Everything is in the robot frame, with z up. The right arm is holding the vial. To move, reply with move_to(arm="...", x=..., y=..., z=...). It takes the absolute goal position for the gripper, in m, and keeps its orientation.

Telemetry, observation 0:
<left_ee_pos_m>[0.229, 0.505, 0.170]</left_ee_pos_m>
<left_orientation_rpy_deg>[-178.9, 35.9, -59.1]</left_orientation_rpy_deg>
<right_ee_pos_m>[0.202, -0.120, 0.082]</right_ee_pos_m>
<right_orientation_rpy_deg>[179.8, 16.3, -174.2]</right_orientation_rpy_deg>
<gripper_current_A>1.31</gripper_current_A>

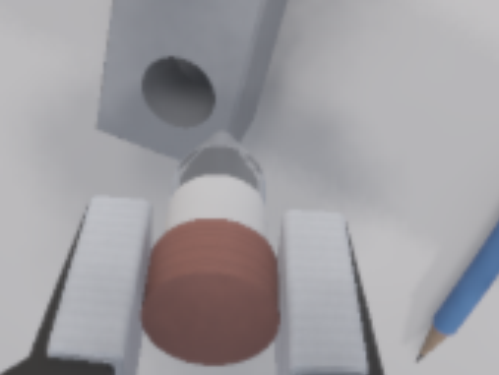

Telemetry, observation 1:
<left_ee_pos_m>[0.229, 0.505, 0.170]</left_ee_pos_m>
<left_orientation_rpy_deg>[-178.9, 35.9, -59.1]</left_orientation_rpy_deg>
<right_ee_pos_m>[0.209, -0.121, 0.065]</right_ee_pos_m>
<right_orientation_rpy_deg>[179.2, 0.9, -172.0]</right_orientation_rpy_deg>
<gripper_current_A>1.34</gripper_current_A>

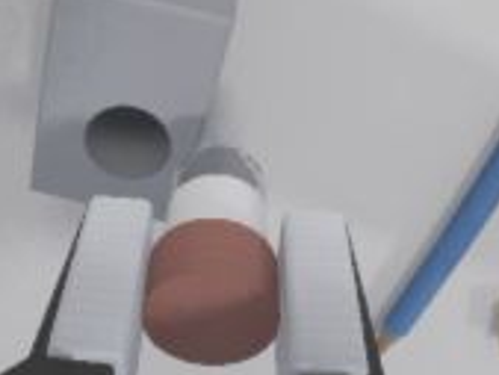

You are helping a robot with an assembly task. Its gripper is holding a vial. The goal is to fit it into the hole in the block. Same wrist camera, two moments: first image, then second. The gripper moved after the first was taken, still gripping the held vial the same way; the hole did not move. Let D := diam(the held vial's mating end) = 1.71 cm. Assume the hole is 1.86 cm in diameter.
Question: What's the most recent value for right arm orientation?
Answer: [179.2, 0.9, -172.0]

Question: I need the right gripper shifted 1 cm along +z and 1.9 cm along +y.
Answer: move_to(arm="right", x=0.209, y=-0.102, z=0.075)

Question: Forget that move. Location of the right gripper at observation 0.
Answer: [0.202, -0.120, 0.082]
